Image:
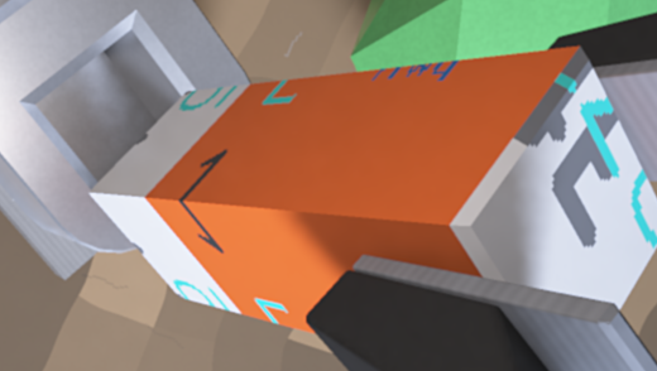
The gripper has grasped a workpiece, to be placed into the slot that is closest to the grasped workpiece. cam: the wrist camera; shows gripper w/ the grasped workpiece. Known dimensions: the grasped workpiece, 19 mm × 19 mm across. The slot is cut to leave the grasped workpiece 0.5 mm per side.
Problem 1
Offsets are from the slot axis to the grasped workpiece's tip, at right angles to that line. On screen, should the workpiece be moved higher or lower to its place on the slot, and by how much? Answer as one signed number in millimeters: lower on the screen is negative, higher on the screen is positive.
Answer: +11.6 mm

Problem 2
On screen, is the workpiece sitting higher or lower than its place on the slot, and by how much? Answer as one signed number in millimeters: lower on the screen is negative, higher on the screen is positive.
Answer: -11.6 mm

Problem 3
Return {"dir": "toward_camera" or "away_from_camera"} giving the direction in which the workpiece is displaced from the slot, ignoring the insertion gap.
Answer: {"dir": "toward_camera"}

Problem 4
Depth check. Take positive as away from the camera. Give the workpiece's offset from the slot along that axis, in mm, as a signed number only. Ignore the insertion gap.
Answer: -0.9

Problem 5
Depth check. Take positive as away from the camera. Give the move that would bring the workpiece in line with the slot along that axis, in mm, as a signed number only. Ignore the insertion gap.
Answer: +0.9

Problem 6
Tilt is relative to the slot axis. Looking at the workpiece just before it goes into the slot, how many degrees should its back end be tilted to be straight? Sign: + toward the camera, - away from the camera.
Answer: +11°

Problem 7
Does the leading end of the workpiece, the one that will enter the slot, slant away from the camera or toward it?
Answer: toward

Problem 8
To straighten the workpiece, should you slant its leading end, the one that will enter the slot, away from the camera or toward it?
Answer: away

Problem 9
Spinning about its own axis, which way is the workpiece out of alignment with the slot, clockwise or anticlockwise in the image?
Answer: It's out anticlockwise.

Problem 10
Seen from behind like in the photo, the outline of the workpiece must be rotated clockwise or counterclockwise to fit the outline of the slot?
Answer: clockwise

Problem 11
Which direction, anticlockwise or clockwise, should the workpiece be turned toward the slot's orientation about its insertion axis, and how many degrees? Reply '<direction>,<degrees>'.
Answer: clockwise,4
